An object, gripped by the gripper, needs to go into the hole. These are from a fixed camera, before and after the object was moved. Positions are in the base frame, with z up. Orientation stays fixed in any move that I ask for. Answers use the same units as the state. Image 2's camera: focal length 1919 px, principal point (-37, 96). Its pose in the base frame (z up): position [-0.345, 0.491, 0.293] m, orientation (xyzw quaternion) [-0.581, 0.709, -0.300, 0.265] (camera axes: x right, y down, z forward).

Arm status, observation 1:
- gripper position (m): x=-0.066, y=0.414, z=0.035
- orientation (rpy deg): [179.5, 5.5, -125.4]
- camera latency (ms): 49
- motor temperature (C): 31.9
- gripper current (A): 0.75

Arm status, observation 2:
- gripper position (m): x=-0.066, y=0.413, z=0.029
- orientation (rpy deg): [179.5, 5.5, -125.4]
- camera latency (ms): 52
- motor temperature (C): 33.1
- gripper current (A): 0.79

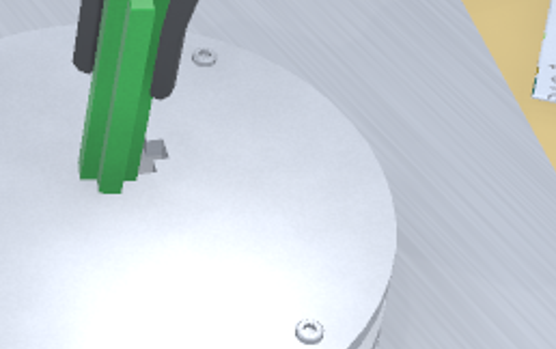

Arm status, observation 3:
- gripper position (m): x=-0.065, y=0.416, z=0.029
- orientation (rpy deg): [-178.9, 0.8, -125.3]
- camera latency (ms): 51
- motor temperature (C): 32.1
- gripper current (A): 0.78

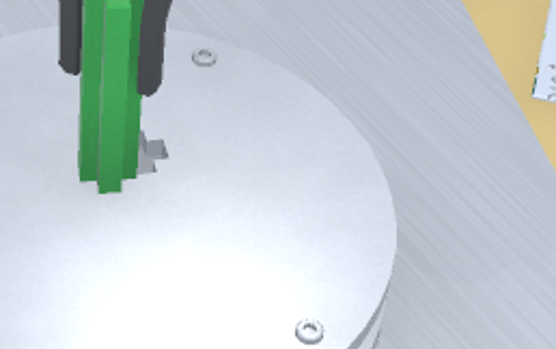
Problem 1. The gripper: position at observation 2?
x=-0.066, y=0.413, z=0.029

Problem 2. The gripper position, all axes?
x=-0.065, y=0.416, z=0.029

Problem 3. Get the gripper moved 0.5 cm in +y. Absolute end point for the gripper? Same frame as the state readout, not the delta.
x=-0.065, y=0.421, z=0.029

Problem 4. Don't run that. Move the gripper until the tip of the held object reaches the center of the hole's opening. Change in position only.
x=0.008, y=-0.008, z=-0.003
